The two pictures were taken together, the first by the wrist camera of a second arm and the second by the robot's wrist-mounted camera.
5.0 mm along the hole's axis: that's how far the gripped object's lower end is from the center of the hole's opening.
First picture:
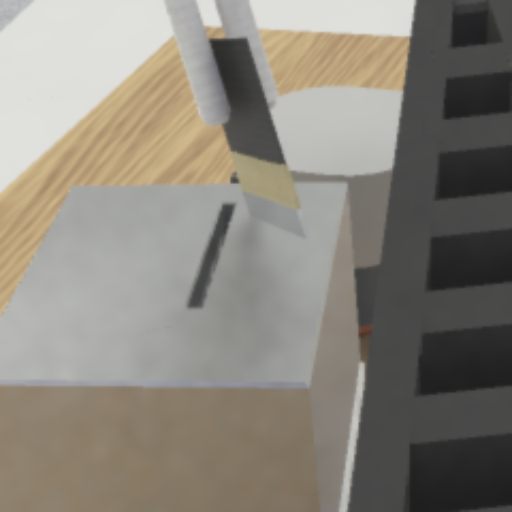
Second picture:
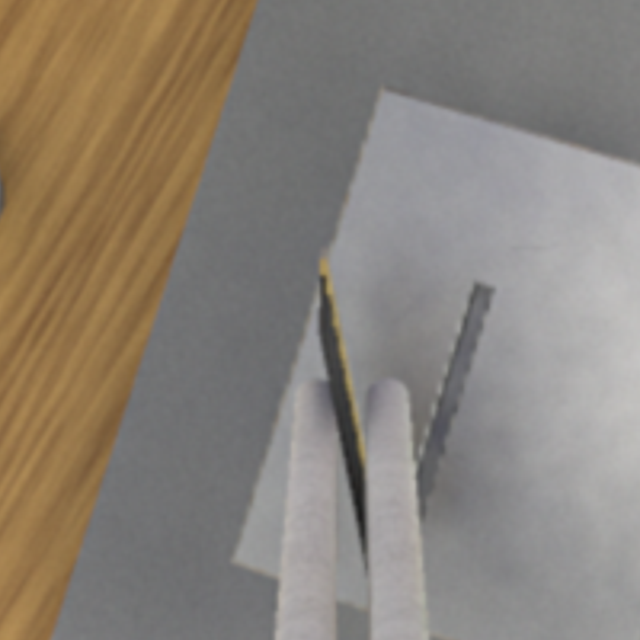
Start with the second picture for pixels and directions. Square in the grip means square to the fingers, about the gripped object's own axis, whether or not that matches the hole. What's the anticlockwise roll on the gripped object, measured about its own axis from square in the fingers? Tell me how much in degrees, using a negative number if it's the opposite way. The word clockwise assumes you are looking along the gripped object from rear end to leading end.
+11
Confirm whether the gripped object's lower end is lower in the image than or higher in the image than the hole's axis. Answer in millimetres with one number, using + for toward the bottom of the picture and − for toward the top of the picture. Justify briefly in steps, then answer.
Leading end at [349, 377], hole at [441, 420]
Gap along the axis ≈ 5.0 mm
Pushed straight in, it lands at [358, 375]
Its miss has a component of 44.0 px toward the top of the picture
Scale that way ≈ 9.43 px/mm
Offset = 44.0 / 9.43 = 4.7 mm
Answer: -4.7
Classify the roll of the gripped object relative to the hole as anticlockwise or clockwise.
Anticlockwise
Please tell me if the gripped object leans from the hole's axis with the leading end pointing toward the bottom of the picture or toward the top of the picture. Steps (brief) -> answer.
Leading end at [349, 377]
20 mm back along its center line: [349, 448]
If it were straight, that would be at [313, 382]
The difference has a component of 66.3 px toward the bottom of the picture
At about 10.69 px/mm, that's 66.3 / 10.69 = 6.2 mm
Its rear end leans asin(6.2 / 20) = 18° that way, so its leading end points toward the top of the picture
Answer: Up
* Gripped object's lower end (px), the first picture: [278, 225]
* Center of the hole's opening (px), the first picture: [212, 251]
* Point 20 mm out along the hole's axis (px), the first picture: [197, 123]
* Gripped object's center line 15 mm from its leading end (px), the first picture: [245, 123]
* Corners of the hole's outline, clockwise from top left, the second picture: [474, 283], [492, 288], [408, 559], [390, 553]
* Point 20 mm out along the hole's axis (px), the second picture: [415, 430]
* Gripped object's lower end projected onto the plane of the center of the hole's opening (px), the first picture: [281, 257]
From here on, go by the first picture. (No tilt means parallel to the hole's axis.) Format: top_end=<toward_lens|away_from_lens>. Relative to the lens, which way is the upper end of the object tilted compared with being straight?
top_end=away_from_lens
